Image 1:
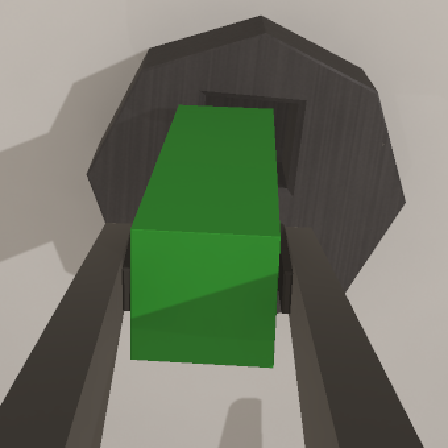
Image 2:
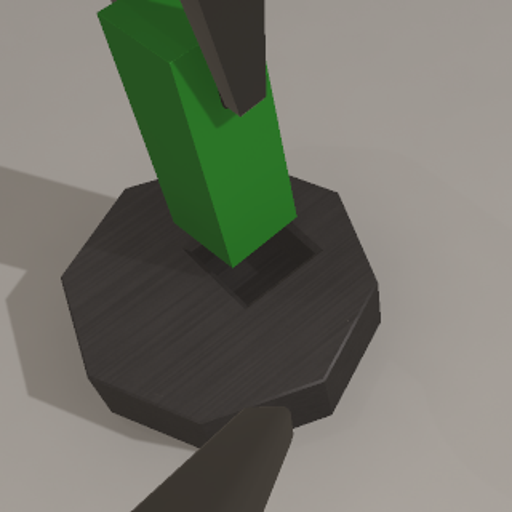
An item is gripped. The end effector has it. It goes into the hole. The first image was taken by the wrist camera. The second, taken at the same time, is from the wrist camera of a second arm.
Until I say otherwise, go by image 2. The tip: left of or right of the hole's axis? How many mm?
left, 2.4 mm

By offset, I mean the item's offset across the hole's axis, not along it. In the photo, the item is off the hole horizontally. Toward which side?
The left side

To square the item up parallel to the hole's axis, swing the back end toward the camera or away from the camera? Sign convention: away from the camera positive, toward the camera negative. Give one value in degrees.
-4

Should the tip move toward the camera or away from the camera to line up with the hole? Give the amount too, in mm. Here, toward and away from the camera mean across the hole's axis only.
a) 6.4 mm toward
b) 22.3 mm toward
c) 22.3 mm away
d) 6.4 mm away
a

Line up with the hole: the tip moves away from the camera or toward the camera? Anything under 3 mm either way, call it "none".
toward

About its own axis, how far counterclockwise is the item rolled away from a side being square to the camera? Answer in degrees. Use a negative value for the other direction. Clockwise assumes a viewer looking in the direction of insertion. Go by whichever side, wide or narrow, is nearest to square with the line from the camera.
30

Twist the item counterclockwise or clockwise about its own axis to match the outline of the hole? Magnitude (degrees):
clockwise, 4°

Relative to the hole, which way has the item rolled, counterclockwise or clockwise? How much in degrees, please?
counterclockwise, 4°
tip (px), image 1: [224, 151]
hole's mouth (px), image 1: [247, 145]
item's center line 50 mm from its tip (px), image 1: [212, 235]
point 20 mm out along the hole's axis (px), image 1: [250, 174]
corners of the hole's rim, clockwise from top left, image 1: [205, 97], [299, 106], [287, 191], [197, 183]
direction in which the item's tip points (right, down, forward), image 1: [0.05, -0.23, 0.97]
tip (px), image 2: [235, 220]
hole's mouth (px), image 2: [252, 249]
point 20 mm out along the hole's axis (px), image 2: [241, 209]
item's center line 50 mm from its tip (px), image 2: [199, 91]
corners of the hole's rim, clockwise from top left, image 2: [190, 248], [258, 199], [314, 250], [246, 302]
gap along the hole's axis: 7.6 mm
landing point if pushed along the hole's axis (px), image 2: [240, 234]
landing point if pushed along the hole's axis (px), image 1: [224, 141]
